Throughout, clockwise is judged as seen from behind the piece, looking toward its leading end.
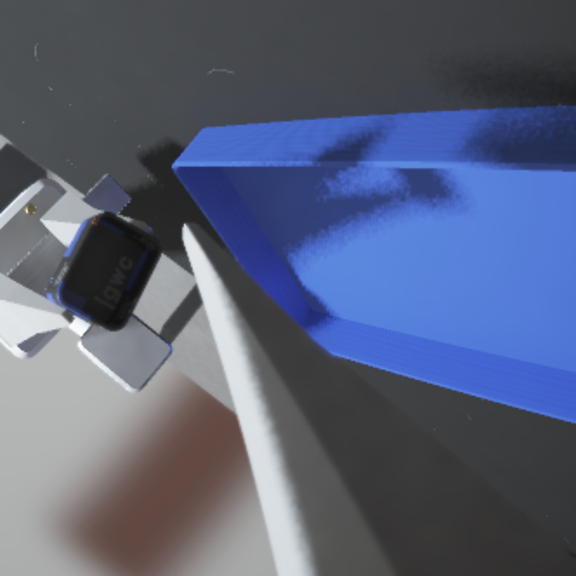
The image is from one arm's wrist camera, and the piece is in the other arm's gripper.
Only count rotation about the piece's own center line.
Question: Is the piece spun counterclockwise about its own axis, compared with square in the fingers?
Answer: no
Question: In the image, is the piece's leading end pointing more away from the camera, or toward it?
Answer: toward
